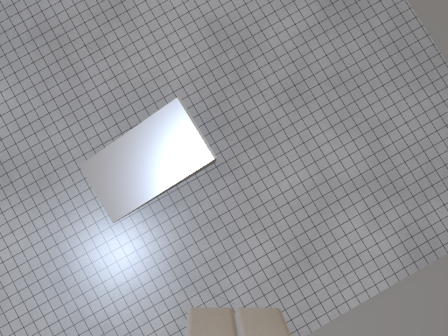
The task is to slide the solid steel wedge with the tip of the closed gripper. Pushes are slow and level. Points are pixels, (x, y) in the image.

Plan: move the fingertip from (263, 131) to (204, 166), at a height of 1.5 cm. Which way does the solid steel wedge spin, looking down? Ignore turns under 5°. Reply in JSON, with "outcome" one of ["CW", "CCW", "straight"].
{"outcome": "CW"}
